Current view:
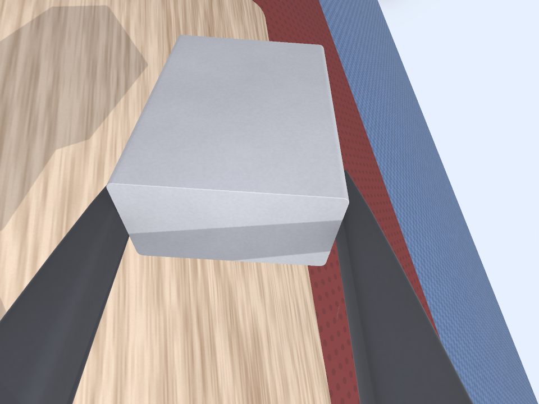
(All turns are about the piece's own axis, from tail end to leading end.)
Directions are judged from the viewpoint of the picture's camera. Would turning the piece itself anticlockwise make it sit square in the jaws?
Yes

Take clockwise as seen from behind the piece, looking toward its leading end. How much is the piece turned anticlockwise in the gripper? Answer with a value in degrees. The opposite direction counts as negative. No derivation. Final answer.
-2.1
